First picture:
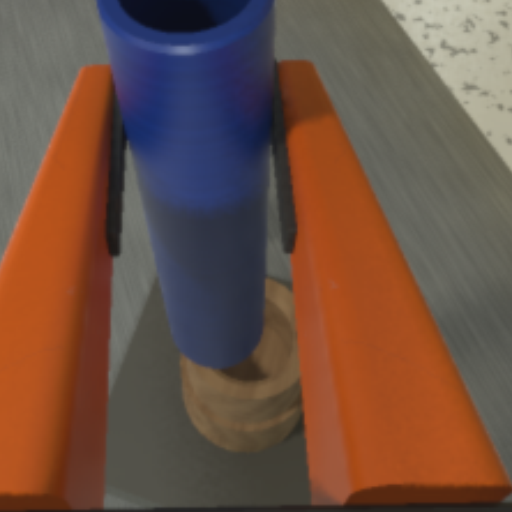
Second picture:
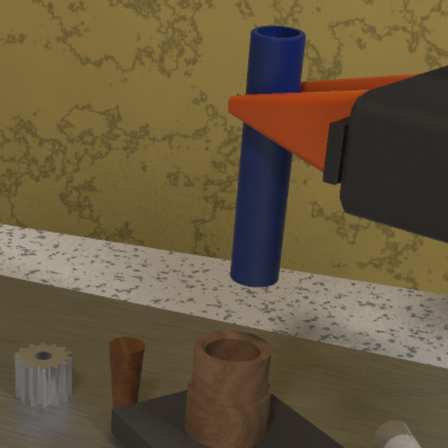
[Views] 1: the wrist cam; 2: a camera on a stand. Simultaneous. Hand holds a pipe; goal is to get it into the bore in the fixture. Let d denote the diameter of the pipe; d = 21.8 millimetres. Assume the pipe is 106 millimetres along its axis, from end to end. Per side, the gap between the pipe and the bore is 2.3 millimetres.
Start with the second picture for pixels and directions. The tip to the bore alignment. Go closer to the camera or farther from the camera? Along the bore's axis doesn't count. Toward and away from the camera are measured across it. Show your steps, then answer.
The second picture: tip at (254, 276), bore at (232, 347)
The first picture: tip at (216, 320), bore at (248, 333)
Let g be the gap along the axis, d the offset away from the second picture's camera, and s the offset to the right in the second picture
s ≈ 6.8 mm
In the second picture it looks 32.1 mm out along the axis: 0.89 g + 0.45 d = 32.1
In the first picture it looks -7.5 mm across the axis (right is positive): 0.74 d + 0.68 s = -7.5
Solving: g = 44.4 mm, d = -16.4 mm
Answer: farther

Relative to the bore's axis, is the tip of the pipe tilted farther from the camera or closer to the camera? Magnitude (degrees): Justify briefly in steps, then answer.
If it were straight, the pipe would be seen about 67° from end-on
It's seen about 64° from end-on
Its tail end leans 67 - 64 = 3° closer to the camera, so its tip points farther from the camera
Answer: farther, 3°

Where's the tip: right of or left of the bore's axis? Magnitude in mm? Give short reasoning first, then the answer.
Tip at (254, 276), bore at (232, 347)
Gap along the axis ≈ 44.1 mm
Pushed straight in, it lands at (245, 364)
Its miss has a component of 14.4 px right
Scale that way ≈ 2.12 px/mm
Offset = 14.4 / 2.12 = 6.8 mm
Answer: right, 6.8 mm

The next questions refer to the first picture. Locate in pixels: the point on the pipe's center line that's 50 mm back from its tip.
(206, 213)

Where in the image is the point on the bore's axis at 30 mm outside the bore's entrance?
(252, 287)

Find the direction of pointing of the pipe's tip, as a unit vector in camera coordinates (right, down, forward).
[0.07, 0.63, 0.77]

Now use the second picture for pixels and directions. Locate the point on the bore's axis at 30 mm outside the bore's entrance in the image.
(238, 289)

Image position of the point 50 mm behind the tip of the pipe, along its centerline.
(265, 168)

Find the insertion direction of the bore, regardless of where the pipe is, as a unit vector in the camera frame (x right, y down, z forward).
[-0.04, 0.86, 0.51]

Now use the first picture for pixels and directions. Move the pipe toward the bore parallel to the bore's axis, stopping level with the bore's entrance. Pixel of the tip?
(216, 386)

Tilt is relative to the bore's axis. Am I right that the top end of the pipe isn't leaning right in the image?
Yes
